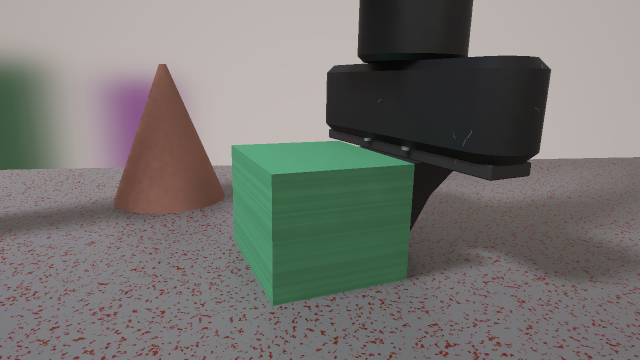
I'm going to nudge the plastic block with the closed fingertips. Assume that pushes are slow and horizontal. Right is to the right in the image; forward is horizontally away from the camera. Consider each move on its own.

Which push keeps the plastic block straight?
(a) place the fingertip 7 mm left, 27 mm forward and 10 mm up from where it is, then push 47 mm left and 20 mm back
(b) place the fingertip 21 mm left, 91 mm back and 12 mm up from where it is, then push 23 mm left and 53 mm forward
(b)

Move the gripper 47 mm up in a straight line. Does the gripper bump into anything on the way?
No

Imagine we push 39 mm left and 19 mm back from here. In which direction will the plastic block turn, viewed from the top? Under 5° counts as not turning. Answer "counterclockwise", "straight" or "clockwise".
straight
